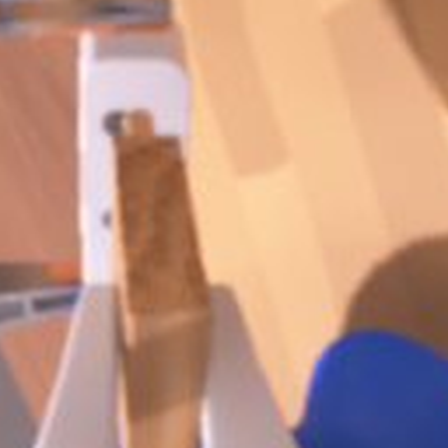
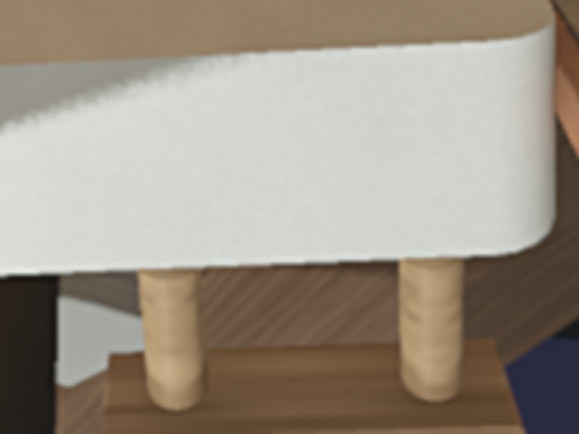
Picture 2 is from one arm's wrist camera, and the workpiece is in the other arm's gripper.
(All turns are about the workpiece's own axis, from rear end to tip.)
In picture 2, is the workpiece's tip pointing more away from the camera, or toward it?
toward
